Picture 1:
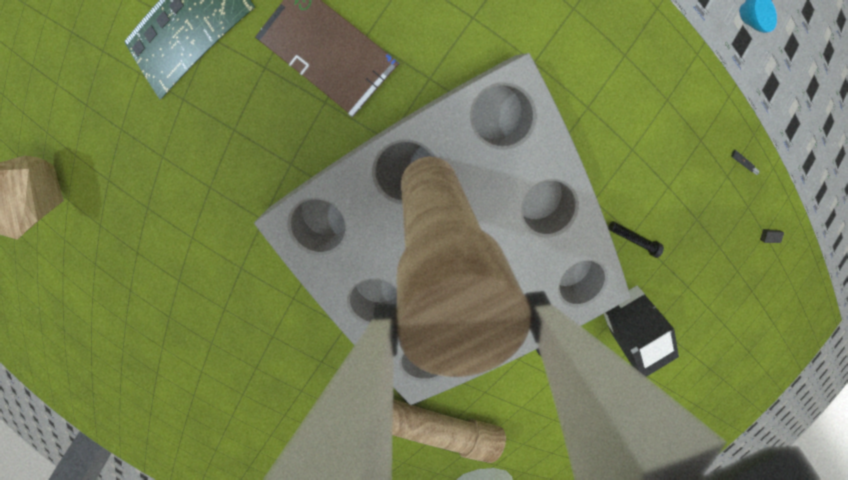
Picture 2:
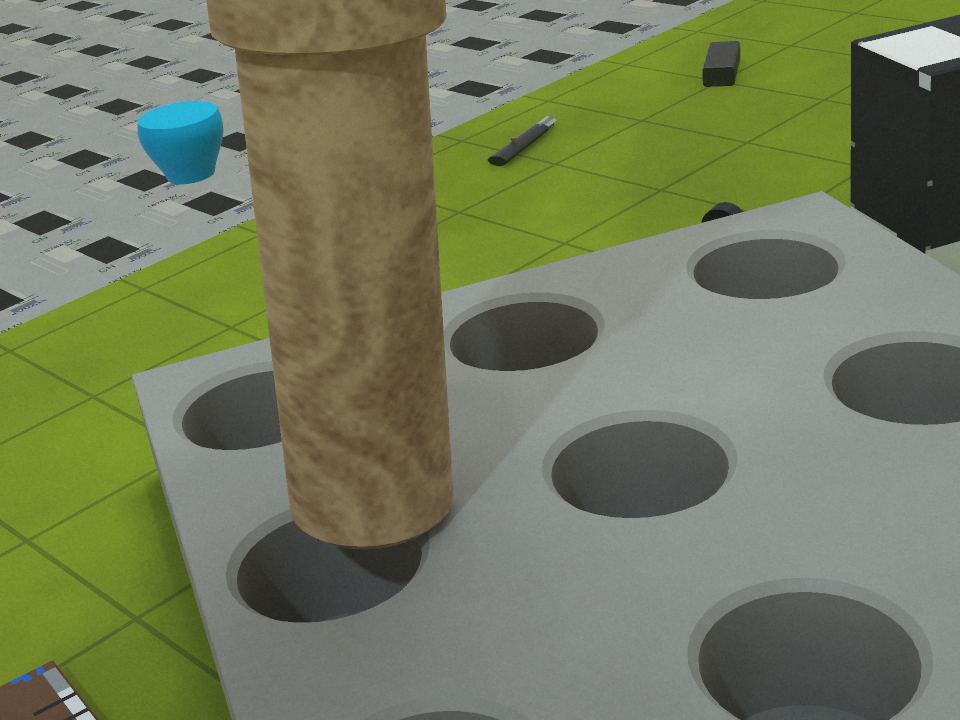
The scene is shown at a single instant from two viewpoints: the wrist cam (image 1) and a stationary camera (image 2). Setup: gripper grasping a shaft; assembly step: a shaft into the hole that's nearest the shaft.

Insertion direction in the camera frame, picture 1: [-0.02, -0.41, 0.91]
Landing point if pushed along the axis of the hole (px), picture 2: (373, 514)
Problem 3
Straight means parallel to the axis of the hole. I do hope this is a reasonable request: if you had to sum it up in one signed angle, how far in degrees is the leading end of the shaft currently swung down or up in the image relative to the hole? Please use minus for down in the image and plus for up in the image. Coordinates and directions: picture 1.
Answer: +4°
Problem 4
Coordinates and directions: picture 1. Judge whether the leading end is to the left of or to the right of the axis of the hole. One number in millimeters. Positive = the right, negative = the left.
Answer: +13.0
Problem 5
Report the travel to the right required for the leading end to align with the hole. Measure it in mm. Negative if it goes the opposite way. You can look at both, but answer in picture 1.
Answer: -13.0
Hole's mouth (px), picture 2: (327, 555)
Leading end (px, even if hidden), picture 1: (429, 182)
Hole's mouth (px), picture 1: (405, 172)
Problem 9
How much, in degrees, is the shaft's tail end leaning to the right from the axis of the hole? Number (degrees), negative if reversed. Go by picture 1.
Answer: +3
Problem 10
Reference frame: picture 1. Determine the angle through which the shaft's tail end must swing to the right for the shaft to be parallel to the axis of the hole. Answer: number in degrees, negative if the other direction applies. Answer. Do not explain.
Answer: -3
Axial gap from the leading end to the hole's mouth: 1.3 mm
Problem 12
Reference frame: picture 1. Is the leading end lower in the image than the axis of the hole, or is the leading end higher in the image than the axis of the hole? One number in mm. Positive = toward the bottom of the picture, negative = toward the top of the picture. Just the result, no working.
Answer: +5.3
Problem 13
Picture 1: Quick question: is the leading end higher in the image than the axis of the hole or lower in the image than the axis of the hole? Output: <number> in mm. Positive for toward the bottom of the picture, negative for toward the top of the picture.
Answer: +5.3
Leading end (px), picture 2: (372, 509)
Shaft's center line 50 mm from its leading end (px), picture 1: (438, 220)
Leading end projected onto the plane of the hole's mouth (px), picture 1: (429, 181)
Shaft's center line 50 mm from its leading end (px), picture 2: (350, 265)
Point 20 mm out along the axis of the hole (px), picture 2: (308, 464)
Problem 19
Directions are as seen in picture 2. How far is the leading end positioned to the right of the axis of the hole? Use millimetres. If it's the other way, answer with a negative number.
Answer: +9.8
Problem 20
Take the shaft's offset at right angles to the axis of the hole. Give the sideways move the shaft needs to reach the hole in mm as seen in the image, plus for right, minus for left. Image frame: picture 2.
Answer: -9.8 mm
